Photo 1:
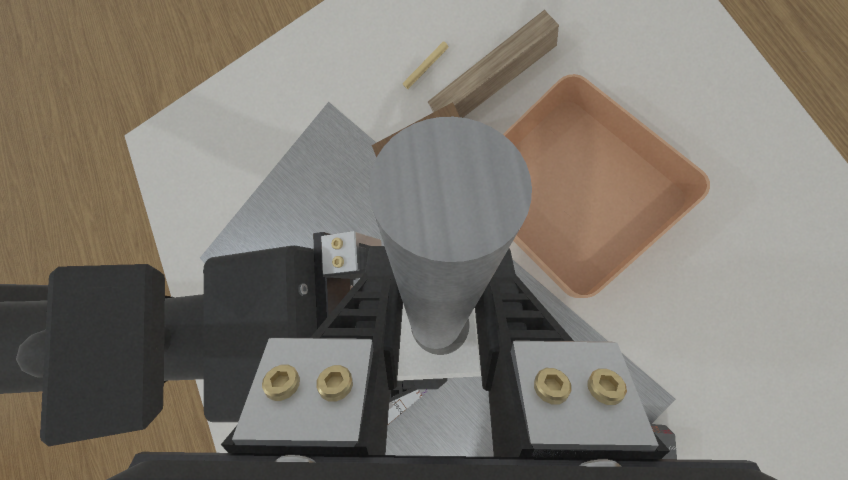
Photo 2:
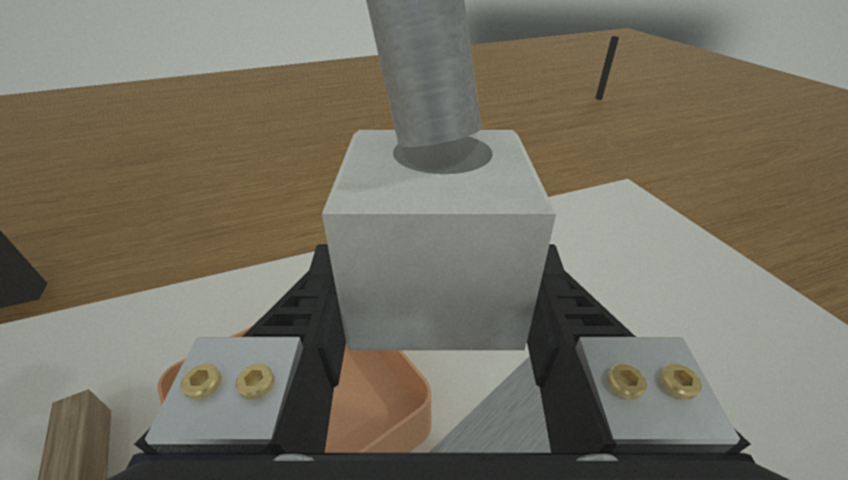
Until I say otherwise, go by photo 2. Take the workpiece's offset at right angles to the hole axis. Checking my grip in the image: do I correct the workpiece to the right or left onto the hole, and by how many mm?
Right, 1 mm
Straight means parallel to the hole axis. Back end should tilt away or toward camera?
toward
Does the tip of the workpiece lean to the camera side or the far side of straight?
It leans to the camera side, by 12.0°.
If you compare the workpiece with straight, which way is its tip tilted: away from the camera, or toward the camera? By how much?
Toward the camera, 12.0 degrees
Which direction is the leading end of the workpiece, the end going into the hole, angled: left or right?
right
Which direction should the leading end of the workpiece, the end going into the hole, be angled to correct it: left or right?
left
